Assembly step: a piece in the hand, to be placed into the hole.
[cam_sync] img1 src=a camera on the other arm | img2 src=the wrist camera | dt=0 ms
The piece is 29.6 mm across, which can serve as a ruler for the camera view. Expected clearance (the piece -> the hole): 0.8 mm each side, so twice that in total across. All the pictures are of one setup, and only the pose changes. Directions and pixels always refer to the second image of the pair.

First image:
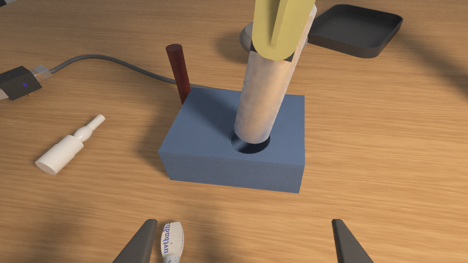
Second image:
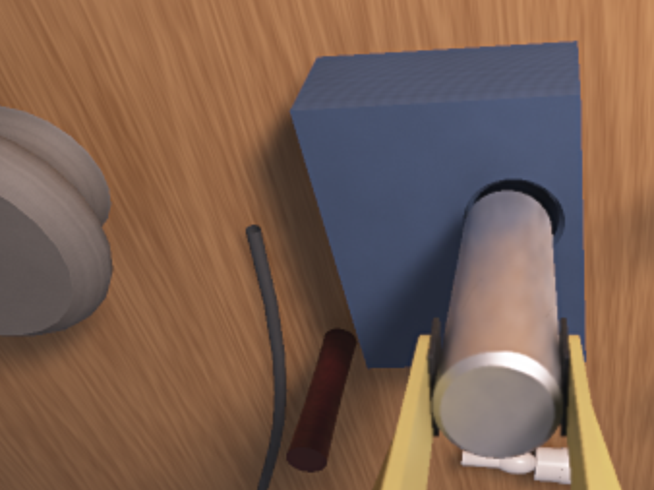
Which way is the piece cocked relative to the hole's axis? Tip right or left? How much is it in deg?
Left, 0.3°
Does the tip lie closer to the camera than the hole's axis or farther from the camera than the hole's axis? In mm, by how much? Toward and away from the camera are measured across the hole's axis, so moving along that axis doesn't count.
Closer, 1.4 mm
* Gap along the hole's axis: 6.7 mm

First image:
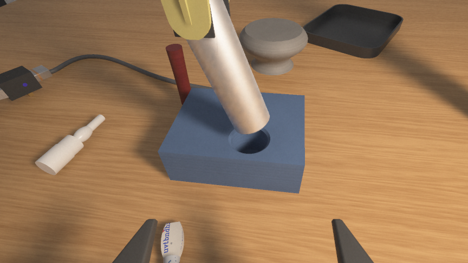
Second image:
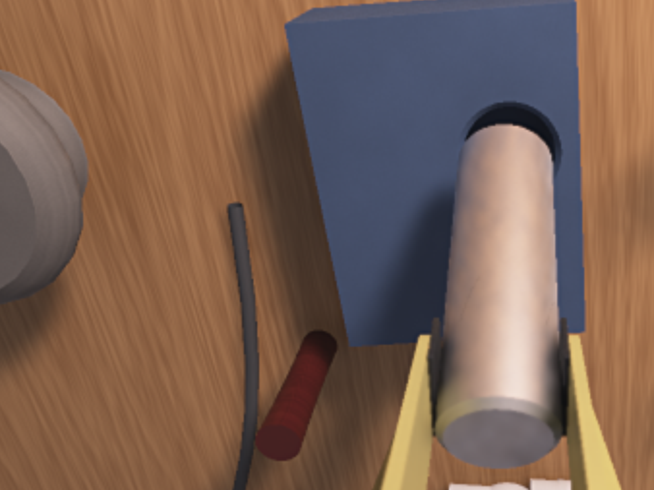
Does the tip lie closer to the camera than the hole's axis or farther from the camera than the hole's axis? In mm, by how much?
Closer, 3.0 mm
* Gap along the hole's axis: 16.1 mm

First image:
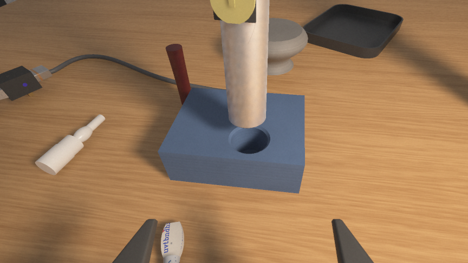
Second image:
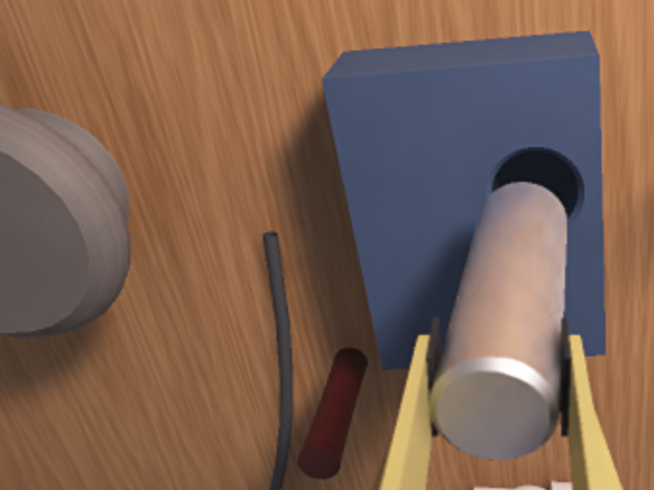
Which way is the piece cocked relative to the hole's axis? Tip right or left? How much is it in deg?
Right, 4.4°
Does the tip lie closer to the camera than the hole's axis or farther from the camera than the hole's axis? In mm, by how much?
Farther, 1.9 mm
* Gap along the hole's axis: 17.8 mm

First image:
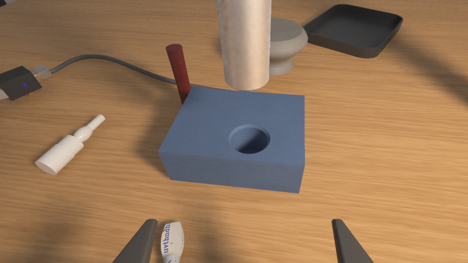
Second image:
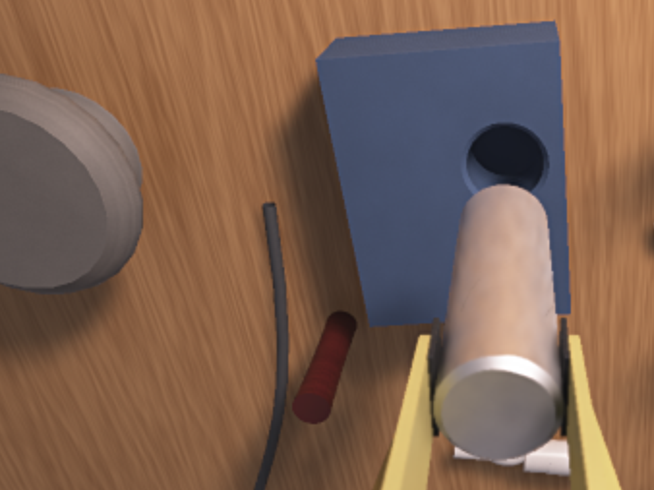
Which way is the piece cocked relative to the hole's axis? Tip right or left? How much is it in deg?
0.0°
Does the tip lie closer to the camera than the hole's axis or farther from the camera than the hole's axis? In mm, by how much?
0.0 mm
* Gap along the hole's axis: 55.6 mm

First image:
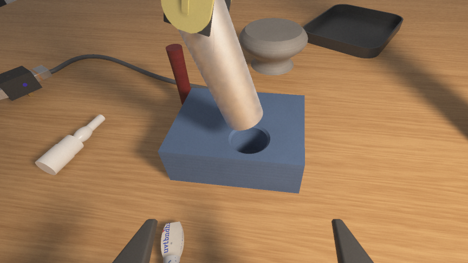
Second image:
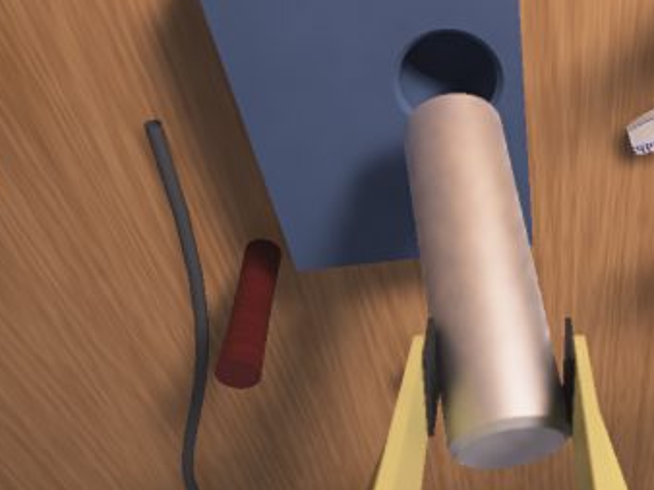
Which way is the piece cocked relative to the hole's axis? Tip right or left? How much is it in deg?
Left, 5.2°
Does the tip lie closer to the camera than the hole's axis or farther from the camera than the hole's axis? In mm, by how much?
Farther, 2.6 mm
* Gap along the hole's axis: 21.6 mm

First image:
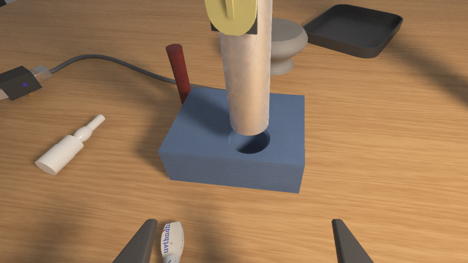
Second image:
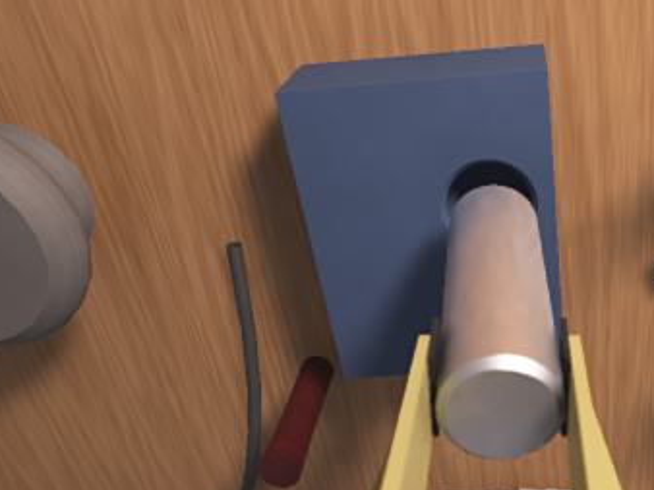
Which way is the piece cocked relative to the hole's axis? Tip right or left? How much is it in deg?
Left, 2.3°
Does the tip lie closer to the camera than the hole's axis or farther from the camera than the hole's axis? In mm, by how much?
Closer, 1.4 mm
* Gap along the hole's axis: 18.3 mm
